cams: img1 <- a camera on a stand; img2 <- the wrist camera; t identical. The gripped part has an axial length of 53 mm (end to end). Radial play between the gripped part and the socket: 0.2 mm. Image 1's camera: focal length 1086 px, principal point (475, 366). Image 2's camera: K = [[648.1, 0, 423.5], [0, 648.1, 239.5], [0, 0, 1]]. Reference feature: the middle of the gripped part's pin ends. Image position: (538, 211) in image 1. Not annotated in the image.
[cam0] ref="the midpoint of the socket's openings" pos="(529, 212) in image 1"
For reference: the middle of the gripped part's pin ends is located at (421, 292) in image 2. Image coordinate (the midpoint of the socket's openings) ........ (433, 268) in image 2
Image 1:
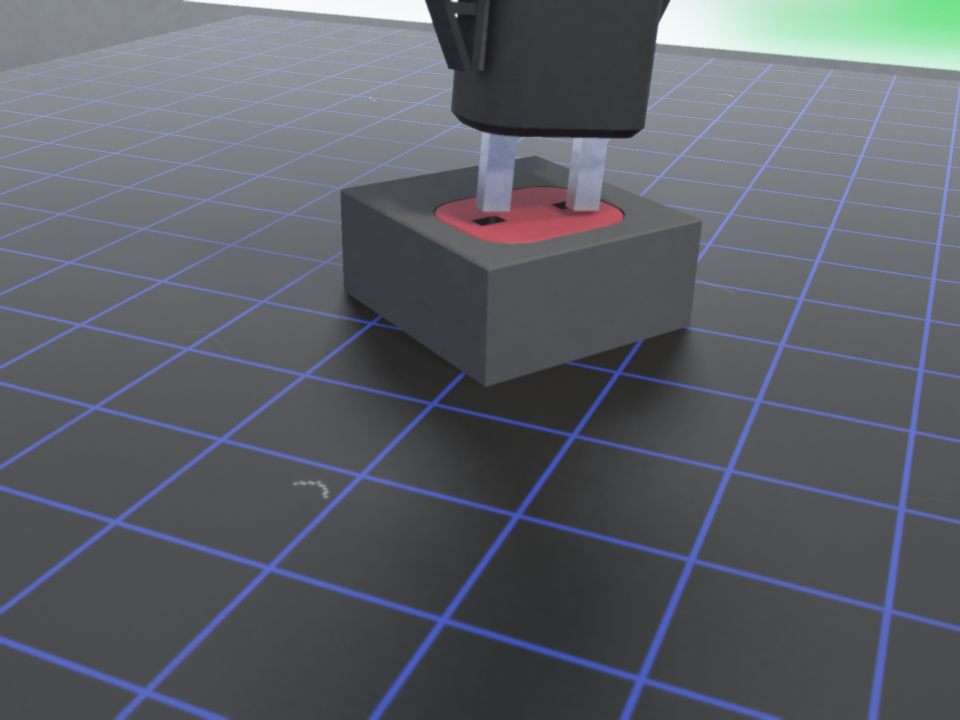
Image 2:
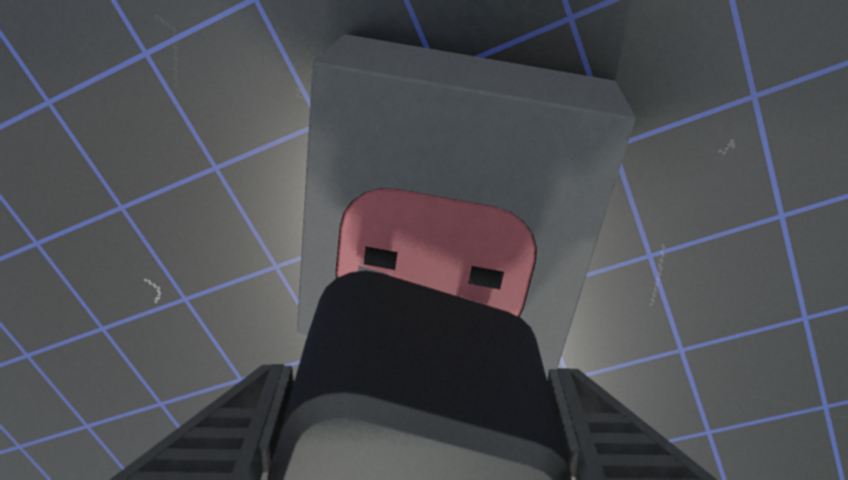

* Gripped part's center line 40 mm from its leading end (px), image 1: (558, 20)
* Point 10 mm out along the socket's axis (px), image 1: (531, 168)
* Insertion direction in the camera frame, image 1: [-0.02, 0.90, 0.44]
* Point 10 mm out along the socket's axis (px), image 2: (427, 294)
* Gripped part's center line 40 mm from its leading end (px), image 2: (419, 430)
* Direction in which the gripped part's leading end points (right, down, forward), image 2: [0.00, -0.45, 0.89]
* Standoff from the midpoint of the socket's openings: 2.0 mm
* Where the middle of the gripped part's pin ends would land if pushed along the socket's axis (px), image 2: (422, 286)
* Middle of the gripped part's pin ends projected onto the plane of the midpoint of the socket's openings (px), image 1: (537, 219)

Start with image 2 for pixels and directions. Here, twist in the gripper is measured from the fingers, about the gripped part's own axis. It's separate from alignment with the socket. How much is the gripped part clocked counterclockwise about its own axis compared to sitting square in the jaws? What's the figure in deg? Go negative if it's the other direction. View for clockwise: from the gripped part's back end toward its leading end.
-19

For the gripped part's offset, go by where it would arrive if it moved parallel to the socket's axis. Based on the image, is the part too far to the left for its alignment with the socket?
Yes

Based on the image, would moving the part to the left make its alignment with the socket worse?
Yes

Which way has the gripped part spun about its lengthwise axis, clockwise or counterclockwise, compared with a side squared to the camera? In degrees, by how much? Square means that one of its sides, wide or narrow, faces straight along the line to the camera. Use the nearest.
Clockwise, 19 degrees

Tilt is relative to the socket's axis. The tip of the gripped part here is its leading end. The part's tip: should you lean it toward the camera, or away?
toward

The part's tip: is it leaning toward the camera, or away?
away

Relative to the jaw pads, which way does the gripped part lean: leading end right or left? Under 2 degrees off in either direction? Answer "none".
none

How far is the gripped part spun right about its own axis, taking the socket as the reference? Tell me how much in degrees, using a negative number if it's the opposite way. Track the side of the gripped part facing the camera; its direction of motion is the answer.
11

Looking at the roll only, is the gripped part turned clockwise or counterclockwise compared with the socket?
Clockwise

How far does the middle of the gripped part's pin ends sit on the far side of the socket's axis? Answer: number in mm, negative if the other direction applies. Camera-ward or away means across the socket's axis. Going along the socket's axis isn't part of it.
5.0

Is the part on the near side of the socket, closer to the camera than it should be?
No

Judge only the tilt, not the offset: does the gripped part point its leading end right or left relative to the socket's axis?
Left

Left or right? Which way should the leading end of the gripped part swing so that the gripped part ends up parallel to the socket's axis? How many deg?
Right, 6 degrees

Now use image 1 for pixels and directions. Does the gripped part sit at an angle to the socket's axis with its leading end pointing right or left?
Left

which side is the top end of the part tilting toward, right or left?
right
